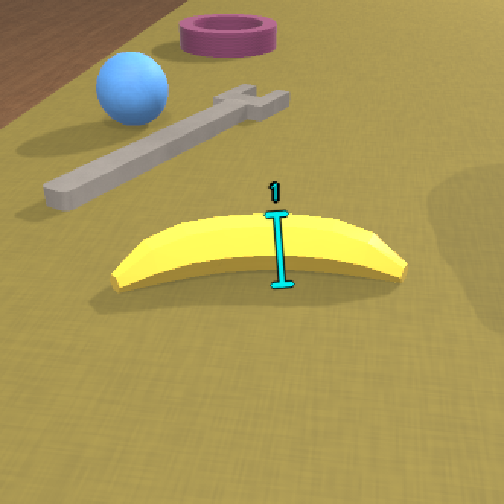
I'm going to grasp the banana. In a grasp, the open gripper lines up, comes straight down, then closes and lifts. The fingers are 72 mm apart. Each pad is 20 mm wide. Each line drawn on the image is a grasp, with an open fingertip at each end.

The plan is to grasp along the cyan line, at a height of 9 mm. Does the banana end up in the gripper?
Yes
